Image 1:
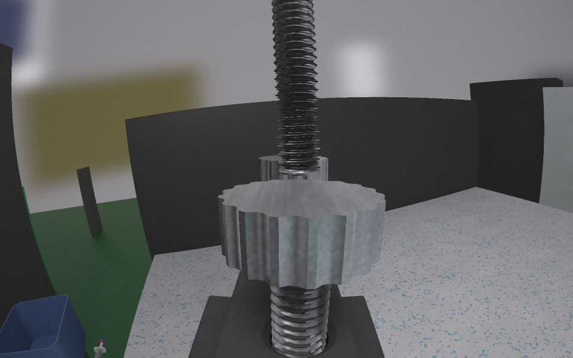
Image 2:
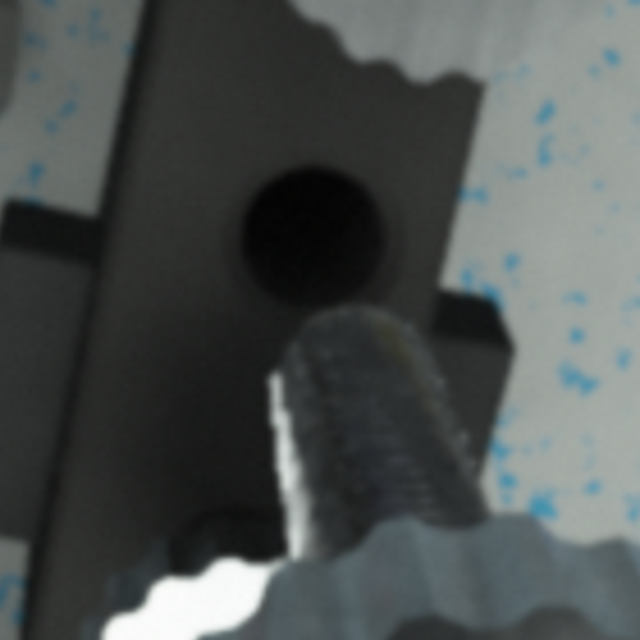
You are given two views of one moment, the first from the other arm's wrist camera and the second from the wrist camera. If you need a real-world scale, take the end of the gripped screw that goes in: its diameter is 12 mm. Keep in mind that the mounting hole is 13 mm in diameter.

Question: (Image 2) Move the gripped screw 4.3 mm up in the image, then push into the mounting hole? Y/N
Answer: No. Tilt the gripped screw's back end 3 degrees right, pivoting on its tip. Then make that move, and push it straight in.
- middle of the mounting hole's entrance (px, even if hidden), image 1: (295, 264)
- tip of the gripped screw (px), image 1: (299, 172)
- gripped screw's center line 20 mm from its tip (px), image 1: (297, 99)
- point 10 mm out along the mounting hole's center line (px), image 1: (295, 236)
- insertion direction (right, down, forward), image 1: [0.00, 0.99, 0.17]
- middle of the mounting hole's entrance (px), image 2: (314, 241)
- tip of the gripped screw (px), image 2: (354, 380)
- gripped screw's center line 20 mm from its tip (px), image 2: (375, 466)
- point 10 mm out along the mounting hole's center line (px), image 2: (326, 265)
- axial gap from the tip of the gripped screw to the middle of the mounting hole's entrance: 30.5 mm
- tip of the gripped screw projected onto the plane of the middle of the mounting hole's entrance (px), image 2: (315, 289)
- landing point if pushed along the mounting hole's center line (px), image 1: (298, 270)
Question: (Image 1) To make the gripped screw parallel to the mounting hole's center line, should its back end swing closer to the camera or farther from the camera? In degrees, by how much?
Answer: 1 degree farther
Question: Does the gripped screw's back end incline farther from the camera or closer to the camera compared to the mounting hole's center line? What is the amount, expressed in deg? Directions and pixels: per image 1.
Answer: 1 degree closer
